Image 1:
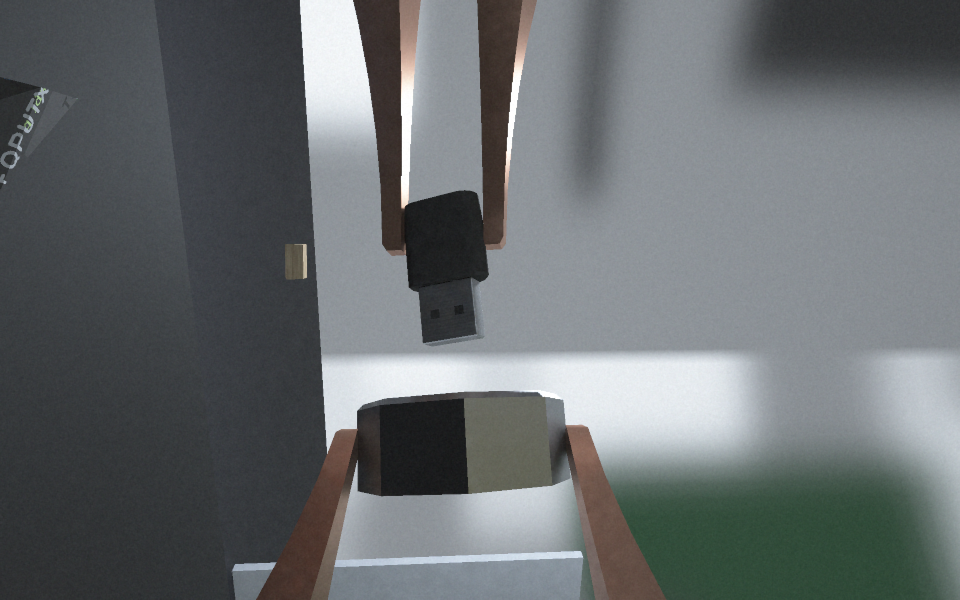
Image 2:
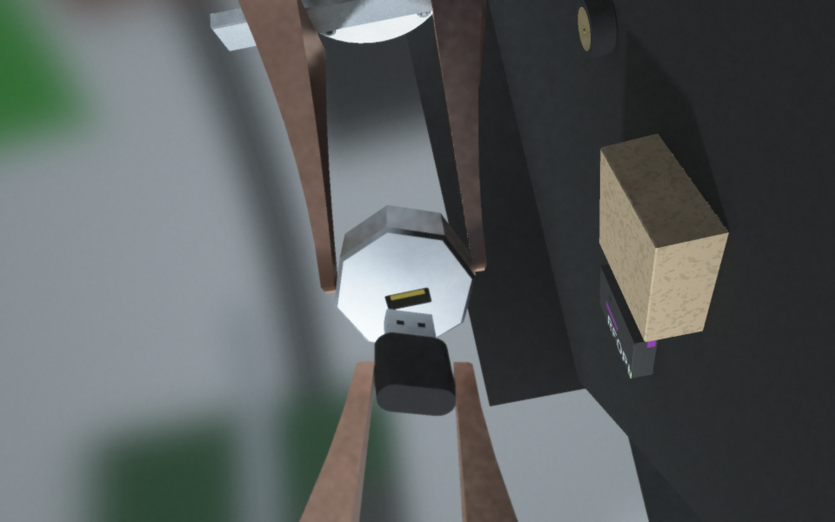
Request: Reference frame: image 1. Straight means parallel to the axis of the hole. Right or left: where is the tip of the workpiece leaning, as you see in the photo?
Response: right

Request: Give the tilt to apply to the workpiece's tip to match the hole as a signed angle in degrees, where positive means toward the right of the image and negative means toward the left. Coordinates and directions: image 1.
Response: -2.7°

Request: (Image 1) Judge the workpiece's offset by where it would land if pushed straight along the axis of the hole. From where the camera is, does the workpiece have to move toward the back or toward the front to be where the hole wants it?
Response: back

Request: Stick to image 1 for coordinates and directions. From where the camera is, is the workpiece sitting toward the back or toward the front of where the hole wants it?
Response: front

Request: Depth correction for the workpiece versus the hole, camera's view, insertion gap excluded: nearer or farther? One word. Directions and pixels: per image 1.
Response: farther
